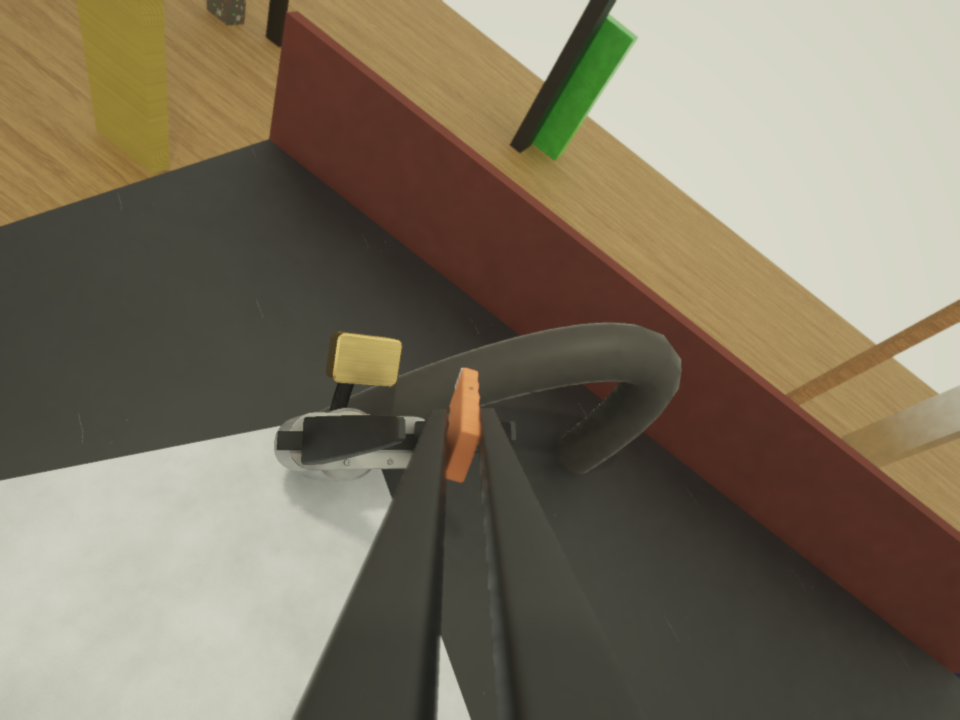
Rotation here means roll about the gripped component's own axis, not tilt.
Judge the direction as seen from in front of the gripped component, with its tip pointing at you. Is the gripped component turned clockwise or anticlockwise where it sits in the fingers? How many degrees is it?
Anticlockwise, 19°
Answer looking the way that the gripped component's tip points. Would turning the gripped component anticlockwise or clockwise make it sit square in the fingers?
Anticlockwise
